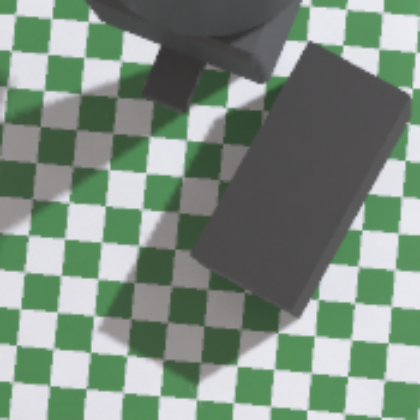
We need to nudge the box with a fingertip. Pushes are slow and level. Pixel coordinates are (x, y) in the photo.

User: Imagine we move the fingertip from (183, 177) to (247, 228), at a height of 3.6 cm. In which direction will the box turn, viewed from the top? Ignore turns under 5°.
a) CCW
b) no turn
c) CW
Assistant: a
